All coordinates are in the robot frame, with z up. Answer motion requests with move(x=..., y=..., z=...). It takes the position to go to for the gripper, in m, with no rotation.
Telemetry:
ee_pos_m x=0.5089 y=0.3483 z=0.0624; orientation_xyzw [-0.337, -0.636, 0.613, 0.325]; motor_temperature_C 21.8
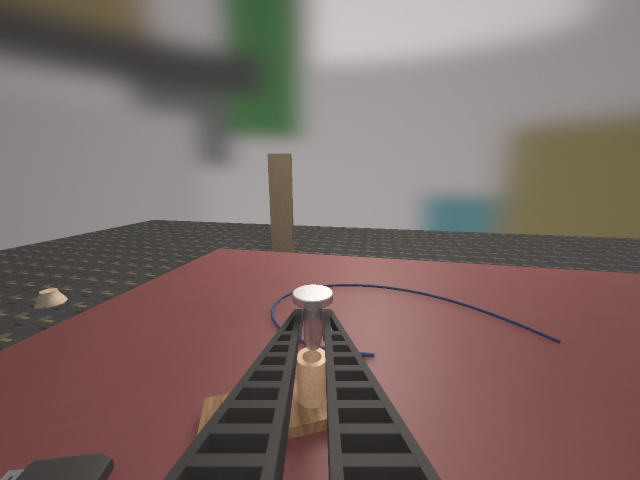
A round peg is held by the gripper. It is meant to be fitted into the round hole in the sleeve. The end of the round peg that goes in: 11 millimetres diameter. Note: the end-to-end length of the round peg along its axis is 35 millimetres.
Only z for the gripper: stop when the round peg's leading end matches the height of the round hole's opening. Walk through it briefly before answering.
Now at x=0.5089 y=0.3483 z=0.0624
Move by x=0.0000 y=0.0000 z=-0.0064
x: 0.5089 + 0.0000 = 0.5089
y: 0.3483 + 0.0000 = 0.3483
z: 0.0624 - 0.0064 = 0.0560
So: move(x=0.5089, y=0.3483, z=0.0560)

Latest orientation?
[-0.337, -0.636, 0.613, 0.325]
